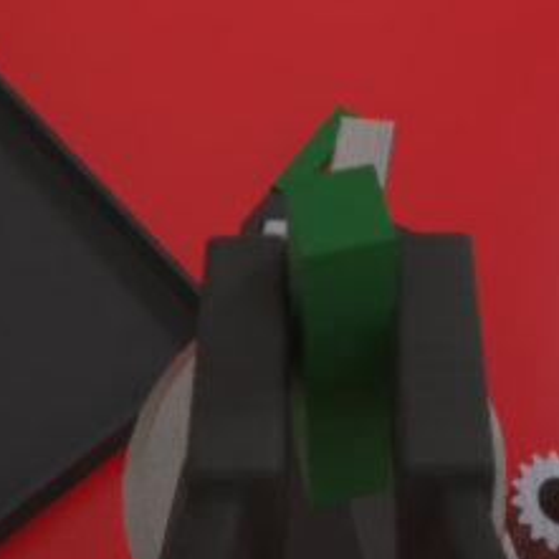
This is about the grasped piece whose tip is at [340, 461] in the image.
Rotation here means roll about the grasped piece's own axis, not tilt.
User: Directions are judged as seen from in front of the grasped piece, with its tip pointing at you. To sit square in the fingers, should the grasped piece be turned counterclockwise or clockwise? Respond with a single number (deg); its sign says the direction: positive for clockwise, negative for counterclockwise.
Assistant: -12.2
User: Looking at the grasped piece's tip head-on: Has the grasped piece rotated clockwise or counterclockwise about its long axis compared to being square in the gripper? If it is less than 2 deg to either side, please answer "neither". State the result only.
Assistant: Clockwise
